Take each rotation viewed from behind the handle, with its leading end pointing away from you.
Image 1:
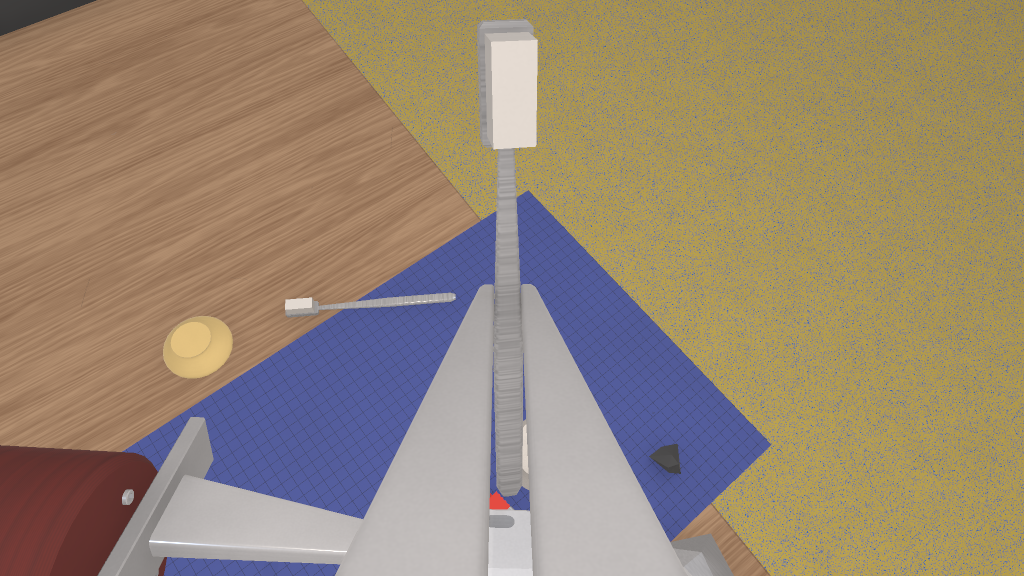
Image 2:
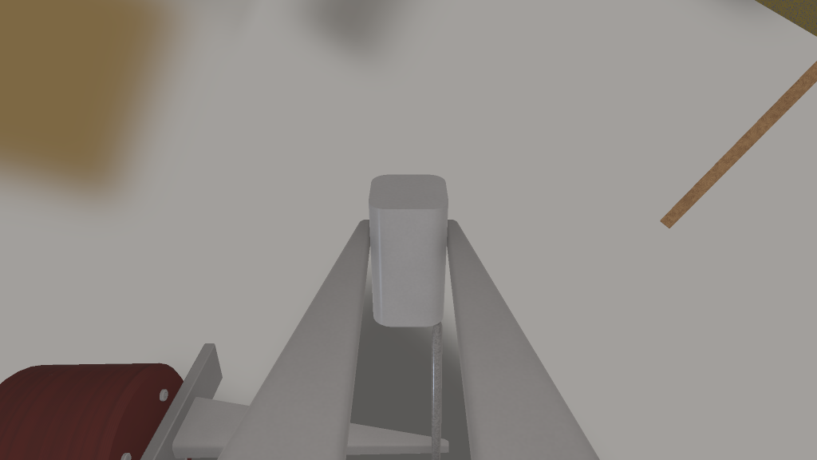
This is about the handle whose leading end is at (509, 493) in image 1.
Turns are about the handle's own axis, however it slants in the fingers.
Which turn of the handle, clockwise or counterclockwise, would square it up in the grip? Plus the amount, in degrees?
9 degrees clockwise
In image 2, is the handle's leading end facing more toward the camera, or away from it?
Toward
